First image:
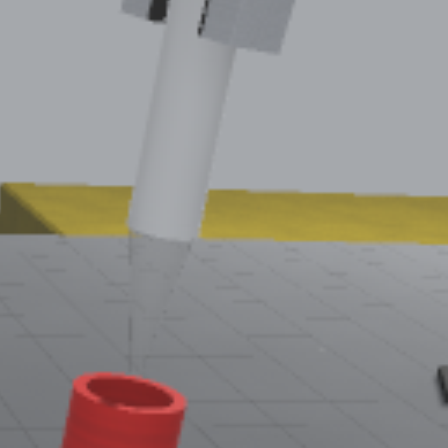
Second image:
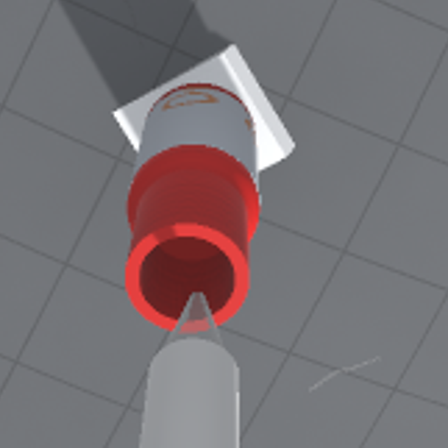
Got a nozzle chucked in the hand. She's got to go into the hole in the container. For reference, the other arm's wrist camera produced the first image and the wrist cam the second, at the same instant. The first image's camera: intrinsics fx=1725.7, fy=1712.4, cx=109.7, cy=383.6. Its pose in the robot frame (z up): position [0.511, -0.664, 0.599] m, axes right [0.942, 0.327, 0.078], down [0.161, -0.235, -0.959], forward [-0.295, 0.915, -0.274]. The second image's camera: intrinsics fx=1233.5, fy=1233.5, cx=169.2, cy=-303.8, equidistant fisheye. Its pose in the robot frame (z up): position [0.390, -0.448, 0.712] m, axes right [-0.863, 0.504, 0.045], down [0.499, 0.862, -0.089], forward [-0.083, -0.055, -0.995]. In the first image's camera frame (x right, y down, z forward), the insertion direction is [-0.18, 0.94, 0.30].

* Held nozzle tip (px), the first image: (134, 372)
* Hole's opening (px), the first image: (130, 392)
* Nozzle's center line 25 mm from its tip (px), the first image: (159, 243)
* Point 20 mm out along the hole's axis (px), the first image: (150, 289)
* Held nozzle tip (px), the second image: (197, 297)
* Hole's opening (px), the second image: (186, 279)
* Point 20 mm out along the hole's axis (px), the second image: (182, 331)
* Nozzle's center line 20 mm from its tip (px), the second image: (194, 352)
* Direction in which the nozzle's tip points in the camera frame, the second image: [0.04, 0.03, 1.00]
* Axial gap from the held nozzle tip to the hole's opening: 3.1 mm
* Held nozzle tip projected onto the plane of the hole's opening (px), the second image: (198, 289)
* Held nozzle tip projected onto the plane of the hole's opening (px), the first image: (131, 388)

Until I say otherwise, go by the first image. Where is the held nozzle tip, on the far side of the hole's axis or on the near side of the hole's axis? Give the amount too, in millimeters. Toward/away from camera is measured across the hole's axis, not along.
2.8 mm to the far side

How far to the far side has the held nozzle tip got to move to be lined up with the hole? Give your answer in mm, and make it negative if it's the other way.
-2.8

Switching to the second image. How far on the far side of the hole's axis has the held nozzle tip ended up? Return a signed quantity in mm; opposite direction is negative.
1.9

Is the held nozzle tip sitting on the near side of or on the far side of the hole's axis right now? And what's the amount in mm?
1.9 mm to the far side
